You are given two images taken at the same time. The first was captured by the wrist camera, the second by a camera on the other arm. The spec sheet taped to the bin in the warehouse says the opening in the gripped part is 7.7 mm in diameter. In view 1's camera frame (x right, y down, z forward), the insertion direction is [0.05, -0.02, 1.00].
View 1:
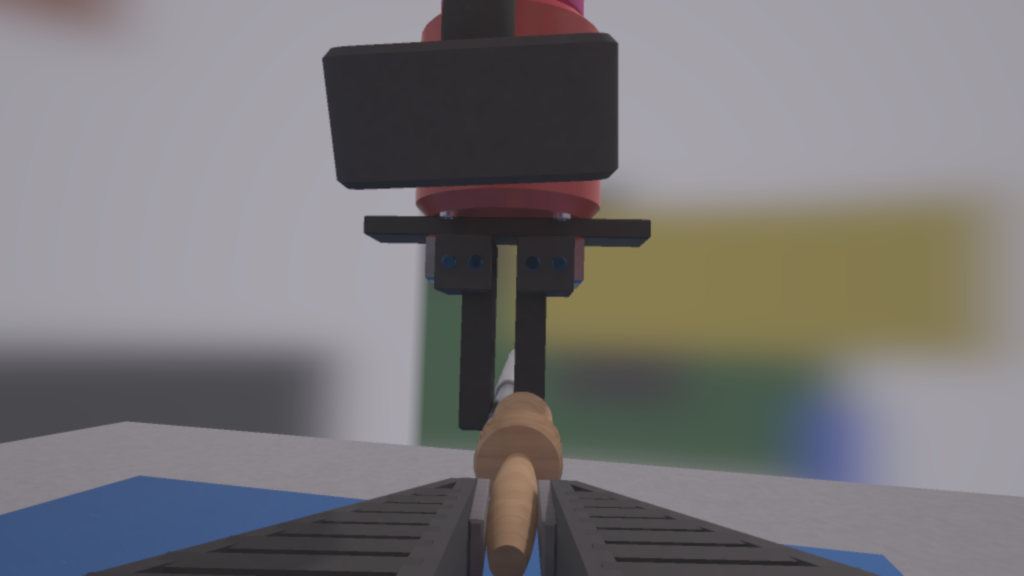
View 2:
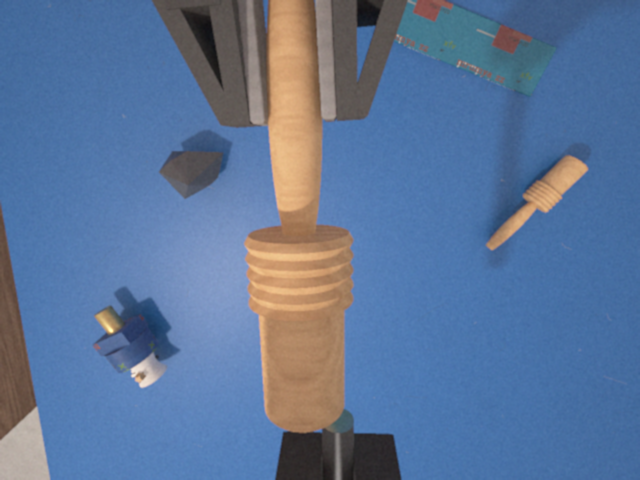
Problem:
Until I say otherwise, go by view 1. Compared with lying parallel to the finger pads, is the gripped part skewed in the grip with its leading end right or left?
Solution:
Right

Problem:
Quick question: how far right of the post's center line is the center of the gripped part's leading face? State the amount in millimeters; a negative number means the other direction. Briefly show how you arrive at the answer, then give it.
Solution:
Leading end at (522, 420), post at (499, 423)
Gap along the axis ≈ 6.5 mm
Pushed straight on, it lands at (523, 415)
Its miss has a component of 23.7 px right
Scale that way ≈ 3.44 px/mm
Offset = 23.7 / 3.44 = 6.9 mm
=> +6.9

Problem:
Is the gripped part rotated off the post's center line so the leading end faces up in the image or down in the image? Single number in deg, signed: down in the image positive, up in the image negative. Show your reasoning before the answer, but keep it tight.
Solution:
Leading end at (522, 420)
50 mm back along its center line: (515, 490)
If it were straight, that would be at (514, 478)
The difference has a component of 12.5 px down in the image
At about 4.98 px/mm, that's 12.5 / 4.98 = 2.5 mm
Its tail end leans asin(2.5 / 50) = 3° that way, so its leading end points up in the image
=> -3

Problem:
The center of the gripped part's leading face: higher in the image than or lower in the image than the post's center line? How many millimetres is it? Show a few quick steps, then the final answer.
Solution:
Leading end at (522, 420), post at (499, 423)
Gap along the axis ≈ 6.5 mm
Pushed straight on, it lands at (523, 415)
Its miss has a component of 7.8 px up in the image
Scale that way ≈ 3.43 px/mm
Offset = 7.8 / 3.43 = 2.3 mm
=> Higher, 2.3 mm
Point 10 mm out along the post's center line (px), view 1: (497, 431)
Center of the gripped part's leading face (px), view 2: (304, 402)
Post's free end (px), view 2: (337, 419)
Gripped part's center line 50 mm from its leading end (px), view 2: (296, 155)
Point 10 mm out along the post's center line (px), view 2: (337, 381)
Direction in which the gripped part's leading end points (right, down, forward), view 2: [0.02, 0.98, 0.21]
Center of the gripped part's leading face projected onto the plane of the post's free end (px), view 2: (305, 427)

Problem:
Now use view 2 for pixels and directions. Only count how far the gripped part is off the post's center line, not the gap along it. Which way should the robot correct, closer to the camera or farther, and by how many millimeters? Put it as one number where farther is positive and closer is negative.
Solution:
+2.0 mm
